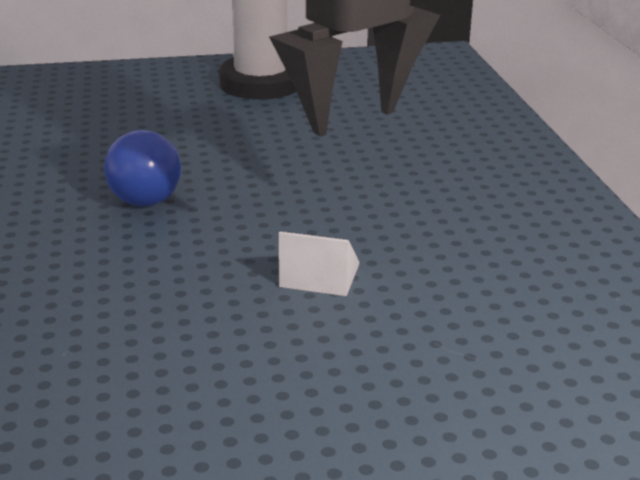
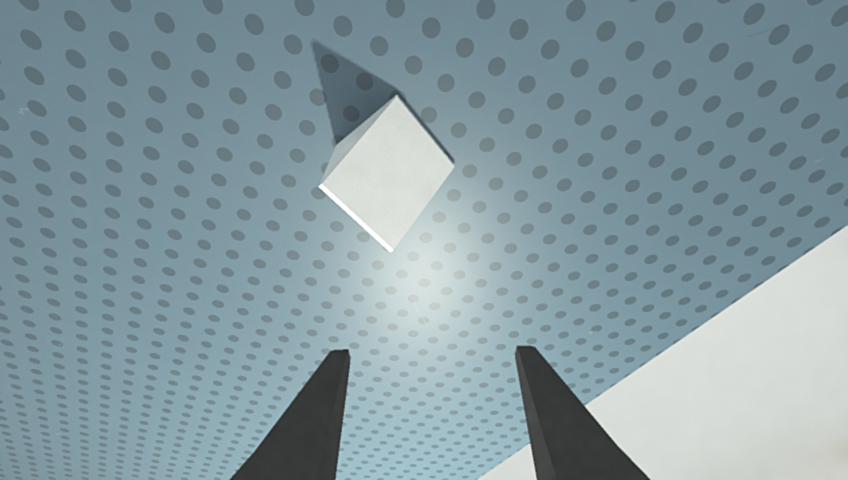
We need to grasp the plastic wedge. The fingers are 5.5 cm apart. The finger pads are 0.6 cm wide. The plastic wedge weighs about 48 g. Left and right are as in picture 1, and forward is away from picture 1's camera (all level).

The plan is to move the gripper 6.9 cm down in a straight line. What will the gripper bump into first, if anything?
Nothing
